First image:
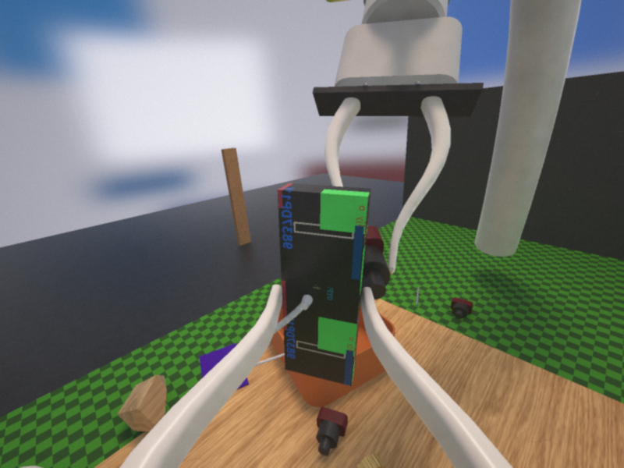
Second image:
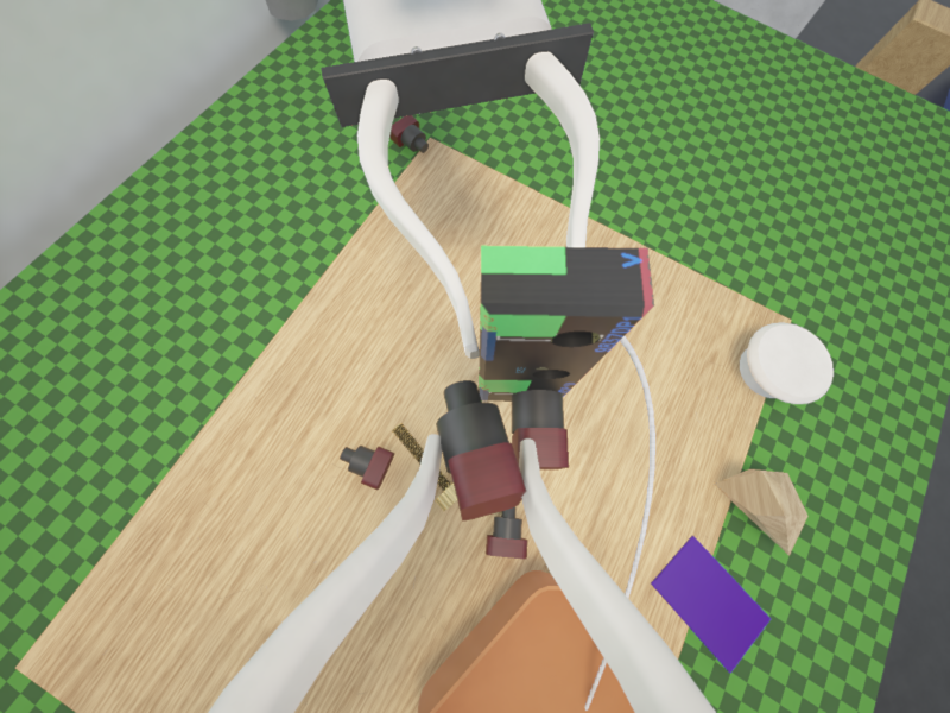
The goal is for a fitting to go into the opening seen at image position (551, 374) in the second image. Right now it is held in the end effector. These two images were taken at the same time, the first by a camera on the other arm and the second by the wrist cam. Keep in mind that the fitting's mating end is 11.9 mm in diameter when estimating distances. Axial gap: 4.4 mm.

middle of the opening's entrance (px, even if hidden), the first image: (316, 281)
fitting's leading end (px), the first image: (375, 292)
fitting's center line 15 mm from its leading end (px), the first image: (369, 273)
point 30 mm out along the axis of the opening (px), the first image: (328, 256)
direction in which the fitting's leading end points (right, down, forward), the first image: [0.01, 0.54, -0.84]
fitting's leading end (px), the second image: (459, 388)
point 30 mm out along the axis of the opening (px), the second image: (554, 467)
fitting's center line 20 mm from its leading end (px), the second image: (474, 444)
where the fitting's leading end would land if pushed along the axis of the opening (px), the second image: (460, 375)
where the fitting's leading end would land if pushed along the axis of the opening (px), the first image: (374, 297)
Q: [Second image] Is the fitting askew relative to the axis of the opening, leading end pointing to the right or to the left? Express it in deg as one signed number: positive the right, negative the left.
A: -16.7
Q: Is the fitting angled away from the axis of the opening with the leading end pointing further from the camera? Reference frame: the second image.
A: yes
